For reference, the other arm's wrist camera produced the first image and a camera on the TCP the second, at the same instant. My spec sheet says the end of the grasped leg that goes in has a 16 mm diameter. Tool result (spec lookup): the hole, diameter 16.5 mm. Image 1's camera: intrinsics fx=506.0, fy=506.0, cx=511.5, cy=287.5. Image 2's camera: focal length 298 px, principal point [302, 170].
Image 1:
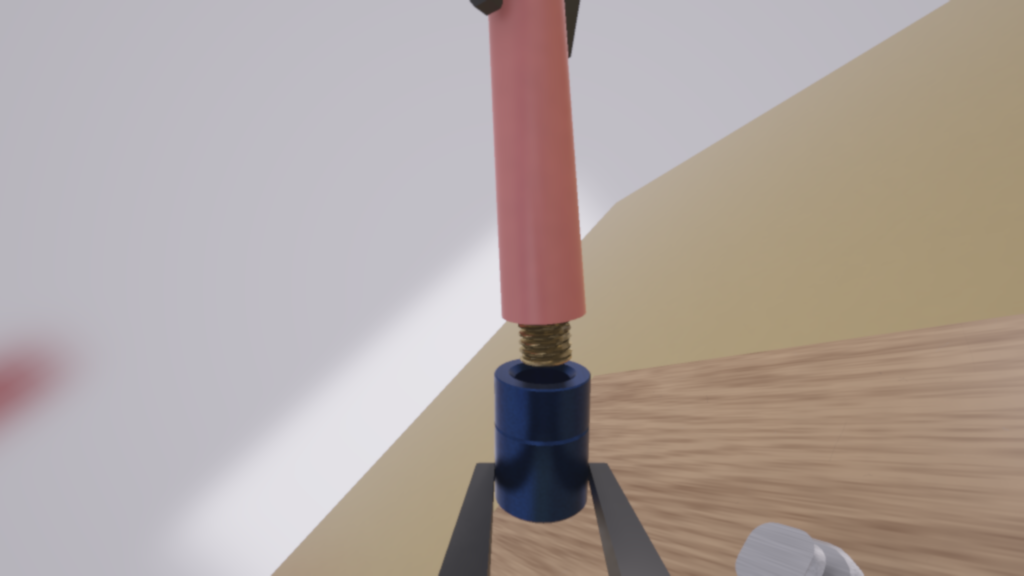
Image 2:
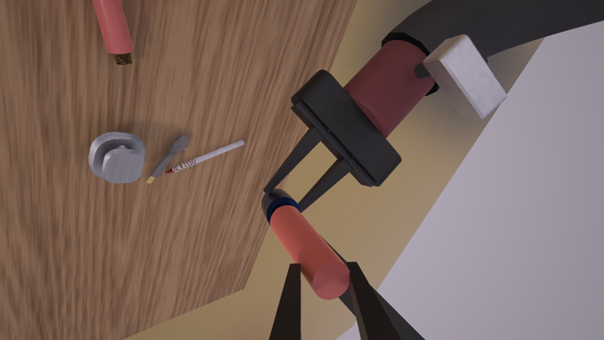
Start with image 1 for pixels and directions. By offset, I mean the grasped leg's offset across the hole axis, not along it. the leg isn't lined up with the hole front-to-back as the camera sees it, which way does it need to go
forward, toward the camera
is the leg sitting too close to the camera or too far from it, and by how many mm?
too far from the camera, 1.8 mm
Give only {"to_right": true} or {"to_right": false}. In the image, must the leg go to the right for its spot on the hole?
{"to_right": false}
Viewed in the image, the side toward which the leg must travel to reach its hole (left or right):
Left
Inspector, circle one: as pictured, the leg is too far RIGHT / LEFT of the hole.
Right
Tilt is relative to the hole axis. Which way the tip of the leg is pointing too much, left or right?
It points too much to the right.
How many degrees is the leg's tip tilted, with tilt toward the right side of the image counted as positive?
4°
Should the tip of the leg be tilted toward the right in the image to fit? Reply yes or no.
no
